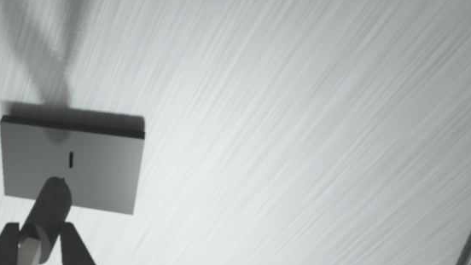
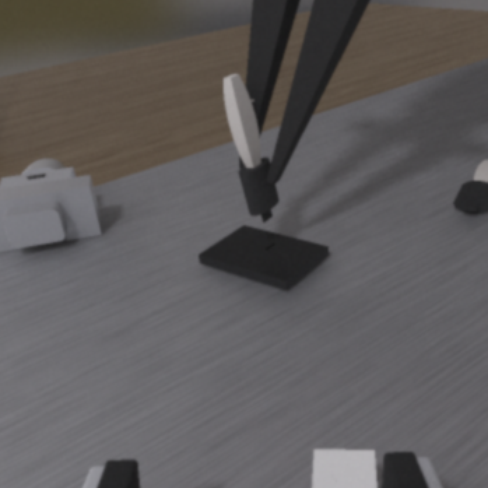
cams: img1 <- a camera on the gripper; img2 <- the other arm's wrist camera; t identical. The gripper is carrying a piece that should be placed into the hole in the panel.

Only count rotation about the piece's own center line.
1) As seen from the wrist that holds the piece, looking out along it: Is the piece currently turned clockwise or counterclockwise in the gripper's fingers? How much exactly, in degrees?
1° counterclockwise
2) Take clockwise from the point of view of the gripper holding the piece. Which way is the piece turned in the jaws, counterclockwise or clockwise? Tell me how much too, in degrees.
1° counterclockwise
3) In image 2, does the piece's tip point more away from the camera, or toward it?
Away
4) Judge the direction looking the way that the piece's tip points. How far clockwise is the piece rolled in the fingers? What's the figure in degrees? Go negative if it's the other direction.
-1
